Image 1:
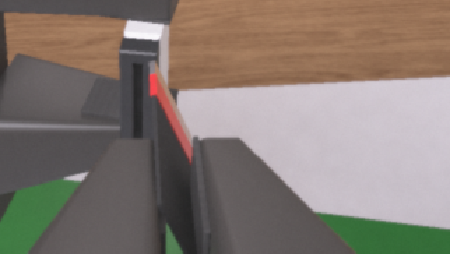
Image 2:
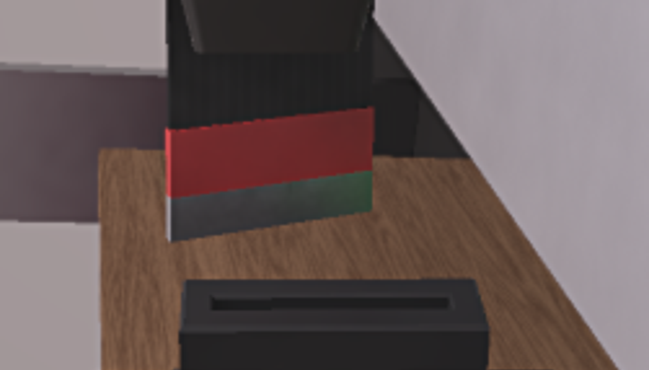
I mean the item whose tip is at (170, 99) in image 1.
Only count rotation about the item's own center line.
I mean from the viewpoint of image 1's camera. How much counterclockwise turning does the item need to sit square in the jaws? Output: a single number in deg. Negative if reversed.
-22
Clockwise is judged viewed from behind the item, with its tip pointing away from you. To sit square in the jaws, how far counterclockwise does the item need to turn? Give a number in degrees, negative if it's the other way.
-22
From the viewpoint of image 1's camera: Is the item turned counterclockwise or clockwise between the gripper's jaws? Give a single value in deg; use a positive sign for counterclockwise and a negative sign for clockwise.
22
